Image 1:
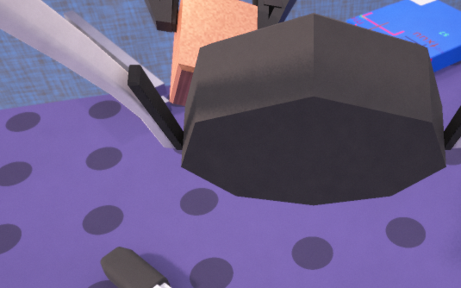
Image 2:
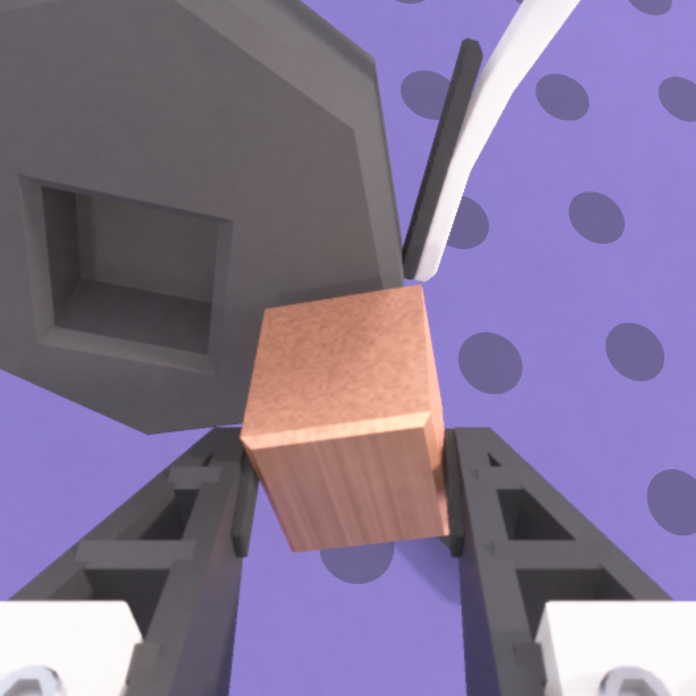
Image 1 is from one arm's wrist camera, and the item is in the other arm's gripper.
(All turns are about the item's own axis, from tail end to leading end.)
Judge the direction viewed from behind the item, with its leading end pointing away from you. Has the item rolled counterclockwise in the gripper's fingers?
yes
